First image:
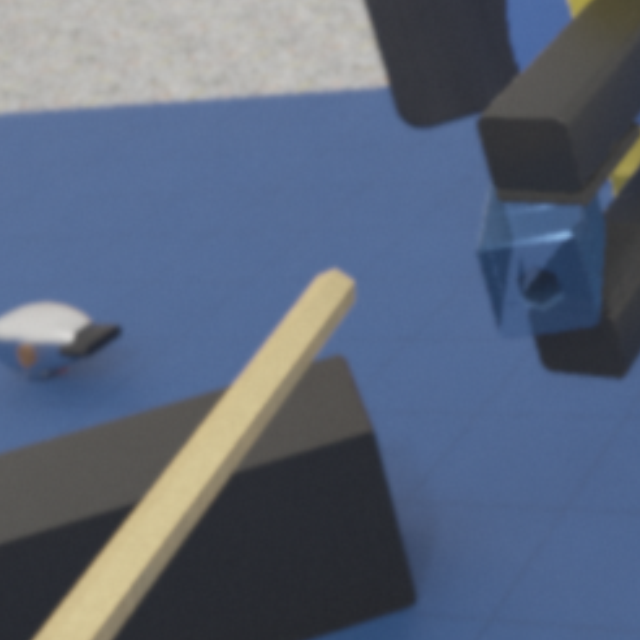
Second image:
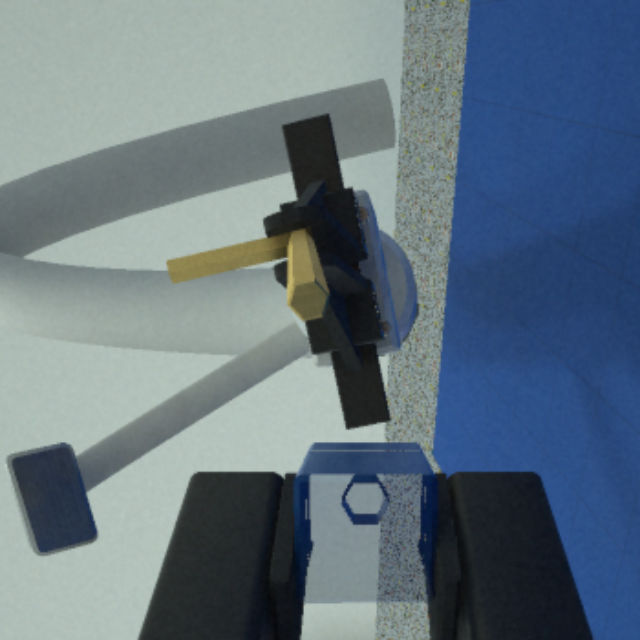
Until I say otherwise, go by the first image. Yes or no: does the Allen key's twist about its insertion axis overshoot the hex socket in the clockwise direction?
Yes

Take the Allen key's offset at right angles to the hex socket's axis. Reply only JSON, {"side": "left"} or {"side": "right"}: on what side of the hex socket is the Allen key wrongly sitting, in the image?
{"side": "left"}

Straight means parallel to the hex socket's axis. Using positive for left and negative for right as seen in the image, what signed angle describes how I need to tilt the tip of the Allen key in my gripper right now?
12°

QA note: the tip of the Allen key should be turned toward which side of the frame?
Left

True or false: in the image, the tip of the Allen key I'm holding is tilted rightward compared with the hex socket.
True
